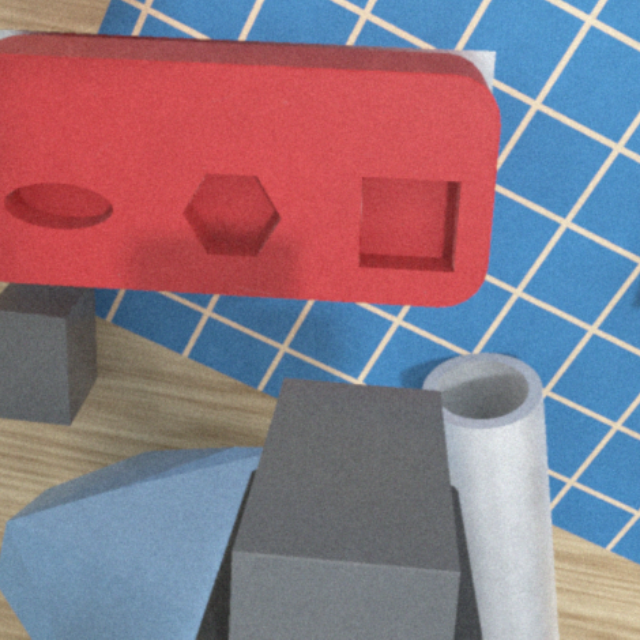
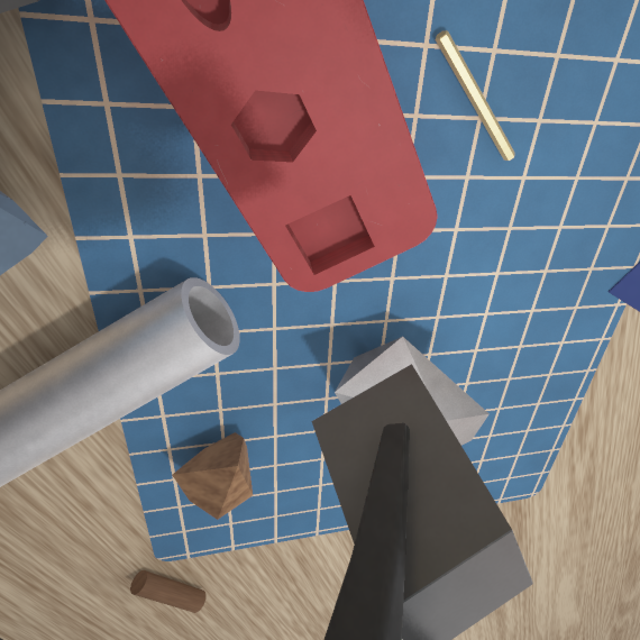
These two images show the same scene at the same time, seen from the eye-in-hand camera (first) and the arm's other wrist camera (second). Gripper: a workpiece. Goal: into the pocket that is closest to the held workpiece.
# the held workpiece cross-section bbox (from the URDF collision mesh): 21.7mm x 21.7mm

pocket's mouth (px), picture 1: [408, 225]
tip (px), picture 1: [357, 454]
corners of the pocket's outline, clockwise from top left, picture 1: [362, 176], [461, 181], [454, 272], [358, 267]
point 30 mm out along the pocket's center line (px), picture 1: [410, 281]
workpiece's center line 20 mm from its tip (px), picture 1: [348, 550]
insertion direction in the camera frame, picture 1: [0.06, -0.28, 0.96]
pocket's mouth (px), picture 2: [331, 236]
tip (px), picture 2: [379, 421]
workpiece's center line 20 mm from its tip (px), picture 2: [420, 506]
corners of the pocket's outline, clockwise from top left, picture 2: [285, 225], [350, 195], [374, 246], [314, 275]
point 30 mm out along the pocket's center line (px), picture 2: [352, 291]
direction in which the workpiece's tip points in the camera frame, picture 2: [-0.41, -0.48, 0.78]
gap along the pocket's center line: 80 mm
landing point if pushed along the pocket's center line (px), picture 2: [312, 223]
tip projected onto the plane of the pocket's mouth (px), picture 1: [374, 236]
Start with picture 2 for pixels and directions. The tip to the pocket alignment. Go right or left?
right
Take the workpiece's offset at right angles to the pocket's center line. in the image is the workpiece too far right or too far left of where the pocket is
too far left
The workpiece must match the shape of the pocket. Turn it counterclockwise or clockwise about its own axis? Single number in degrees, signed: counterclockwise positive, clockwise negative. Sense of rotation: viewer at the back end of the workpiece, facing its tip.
1
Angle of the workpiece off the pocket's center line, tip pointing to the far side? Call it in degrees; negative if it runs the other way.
1
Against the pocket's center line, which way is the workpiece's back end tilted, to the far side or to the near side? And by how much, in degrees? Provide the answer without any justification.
near side, 1 degree
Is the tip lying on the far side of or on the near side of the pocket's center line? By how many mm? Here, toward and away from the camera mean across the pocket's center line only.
near side, 7 mm
